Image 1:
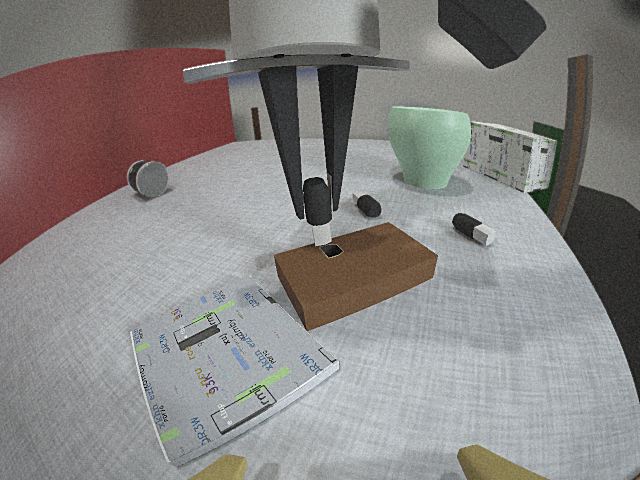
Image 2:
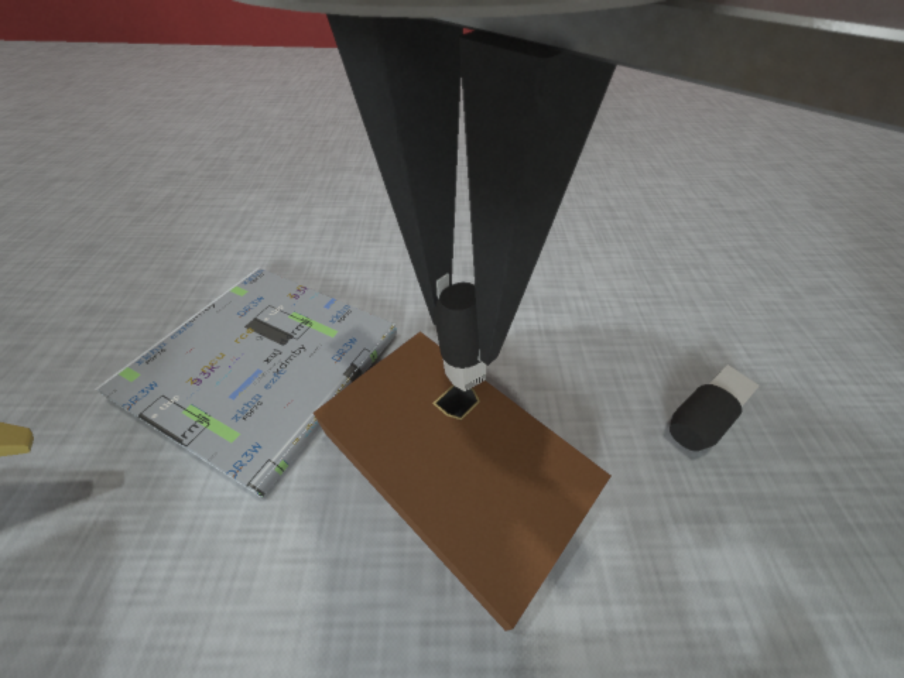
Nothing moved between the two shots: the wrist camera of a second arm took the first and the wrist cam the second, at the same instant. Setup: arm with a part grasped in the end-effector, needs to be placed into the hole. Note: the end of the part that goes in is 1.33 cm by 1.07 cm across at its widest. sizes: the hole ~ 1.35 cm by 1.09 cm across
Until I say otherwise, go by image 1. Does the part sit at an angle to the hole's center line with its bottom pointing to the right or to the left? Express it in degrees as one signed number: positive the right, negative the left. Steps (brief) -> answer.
Bottom at [322, 239]
30 mm back along its center line: [316, 197]
If it were straight, that would be at [319, 195]
The difference has a component of 3.2 px to the left
At about 1.69 px/mm, that's 3.2 / 1.69 = 1.9 mm
Its top leans asin(1.9 / 30) = 4° that way, so its bottom points to the right
Answer: 4
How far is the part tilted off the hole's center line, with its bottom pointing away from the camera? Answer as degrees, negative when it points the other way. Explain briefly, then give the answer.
Bottom at [322, 239]
30 mm back along its center line: [316, 197]
If it were straight, that would be at [319, 195]
The difference has a component of 1.3 px nearer to the camera
At about 0.61 px/mm, that's 1.3 / 0.61 = 2.1 mm
Its top leans asin(2.1 / 30) = 4° that way, so its bottom points further from the camera
Answer: 4
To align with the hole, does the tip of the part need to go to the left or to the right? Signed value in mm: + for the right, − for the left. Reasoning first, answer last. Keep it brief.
Bottom at [322, 239], hole at [331, 250]
Gap along the axis ≈ 4.7 mm
Pushed straight in, it lands at [322, 245]
Its miss has a component of 8.9 px to the left
Scale that way ≈ 1.55 px/mm
Offset = 8.9 / 1.55 = 5.7 mm
Answer: 5.7
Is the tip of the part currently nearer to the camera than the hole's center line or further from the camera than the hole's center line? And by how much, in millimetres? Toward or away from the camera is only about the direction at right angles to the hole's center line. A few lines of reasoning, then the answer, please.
Image 1: bottom at [322, 239], hole at [331, 250]
Image 2: bottom at [467, 375], hole at [458, 400]
Let g be the gap along the axis, d the offset away from image 1's camera, and s the offset to the right in image 1
s ≈ -5.8 mm
In image 1 it looks 7.4 mm out along the axis: 0.84 g + 0.54 d + 0.01 s = 7.4
In image 2 it looks 3.3 mm across the axis (right is positive): 0.9 d + 0.43 s = 3.3
Solving: g = 4.7 mm, d = 6.4 mm
Answer: 6.4 mm further
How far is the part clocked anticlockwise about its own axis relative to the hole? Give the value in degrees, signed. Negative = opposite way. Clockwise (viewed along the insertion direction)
-16
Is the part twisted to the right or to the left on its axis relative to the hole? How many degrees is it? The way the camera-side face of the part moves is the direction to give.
16 degrees left
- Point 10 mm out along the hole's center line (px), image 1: [331, 236]
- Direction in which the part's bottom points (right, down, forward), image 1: [0.12, 0.81, 0.57]
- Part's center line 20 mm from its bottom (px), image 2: [464, 341]
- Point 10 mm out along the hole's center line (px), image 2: [458, 386]
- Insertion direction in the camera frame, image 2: [-0.02, 0.64, 0.77]
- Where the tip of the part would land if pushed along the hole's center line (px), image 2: [467, 382]
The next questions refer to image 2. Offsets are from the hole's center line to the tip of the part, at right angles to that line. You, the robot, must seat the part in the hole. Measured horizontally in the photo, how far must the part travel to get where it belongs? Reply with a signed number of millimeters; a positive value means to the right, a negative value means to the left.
-3.1 mm
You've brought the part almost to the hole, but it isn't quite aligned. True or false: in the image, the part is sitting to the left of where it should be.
False
